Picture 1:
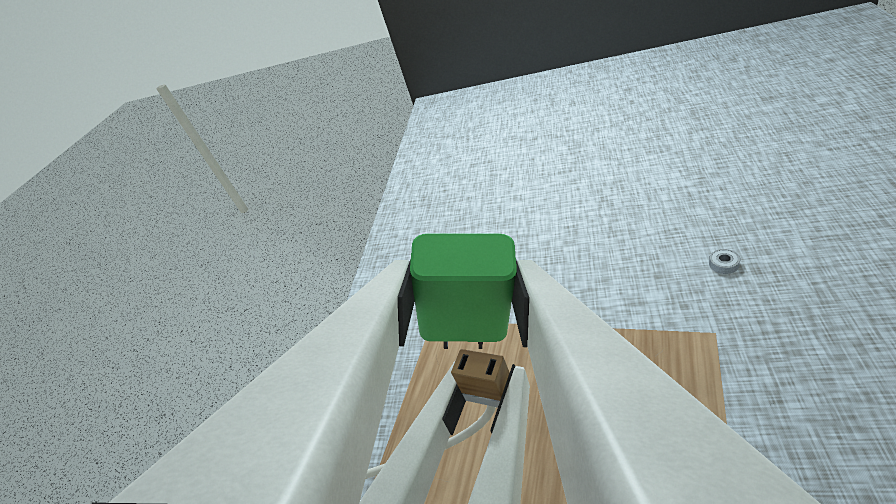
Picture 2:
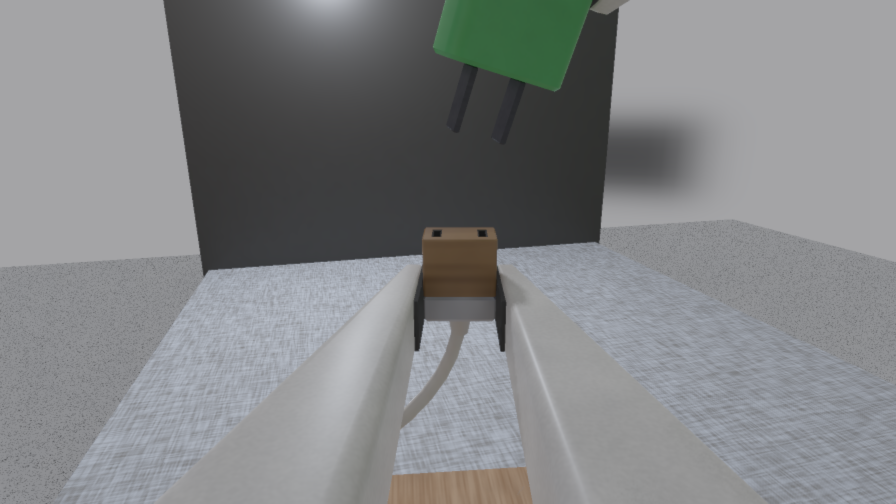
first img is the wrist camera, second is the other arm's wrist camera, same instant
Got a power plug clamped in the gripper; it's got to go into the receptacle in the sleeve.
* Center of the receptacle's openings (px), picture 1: [476, 364]
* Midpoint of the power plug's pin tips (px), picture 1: [463, 341]
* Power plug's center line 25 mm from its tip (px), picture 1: [463, 307]
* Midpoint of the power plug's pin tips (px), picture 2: [475, 135]
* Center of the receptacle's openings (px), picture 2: [459, 233]
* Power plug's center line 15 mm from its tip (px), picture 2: [494, 74]
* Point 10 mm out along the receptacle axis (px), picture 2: [459, 198]
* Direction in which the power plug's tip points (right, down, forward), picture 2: [-0.29, 0.89, 0.36]
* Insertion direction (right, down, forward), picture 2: [0.01, 0.95, 0.32]
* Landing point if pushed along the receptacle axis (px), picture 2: [474, 240]
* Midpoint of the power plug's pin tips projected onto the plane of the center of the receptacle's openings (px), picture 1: [480, 379]

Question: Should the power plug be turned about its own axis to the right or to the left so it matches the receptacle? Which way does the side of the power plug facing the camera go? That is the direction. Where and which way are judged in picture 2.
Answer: Left

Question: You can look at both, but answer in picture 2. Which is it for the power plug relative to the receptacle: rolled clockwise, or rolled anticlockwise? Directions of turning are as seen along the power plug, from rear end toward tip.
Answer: Anticlockwise

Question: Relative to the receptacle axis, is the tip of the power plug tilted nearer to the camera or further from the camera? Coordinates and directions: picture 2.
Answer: Further

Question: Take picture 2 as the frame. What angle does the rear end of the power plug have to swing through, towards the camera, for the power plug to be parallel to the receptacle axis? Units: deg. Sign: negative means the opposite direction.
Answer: -3

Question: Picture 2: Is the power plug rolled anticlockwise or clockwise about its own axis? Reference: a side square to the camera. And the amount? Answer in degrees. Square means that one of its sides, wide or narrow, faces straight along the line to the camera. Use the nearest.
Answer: 23° anticlockwise

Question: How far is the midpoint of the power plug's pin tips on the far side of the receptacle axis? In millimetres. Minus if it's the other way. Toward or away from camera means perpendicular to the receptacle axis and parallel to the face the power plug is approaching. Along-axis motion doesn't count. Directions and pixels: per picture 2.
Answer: -6.4

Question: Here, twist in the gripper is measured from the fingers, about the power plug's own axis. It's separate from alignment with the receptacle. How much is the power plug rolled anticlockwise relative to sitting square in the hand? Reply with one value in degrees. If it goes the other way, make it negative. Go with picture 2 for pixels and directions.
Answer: 0

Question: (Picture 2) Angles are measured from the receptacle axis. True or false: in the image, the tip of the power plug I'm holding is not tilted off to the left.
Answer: False

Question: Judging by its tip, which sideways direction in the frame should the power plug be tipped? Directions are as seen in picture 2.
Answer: Right
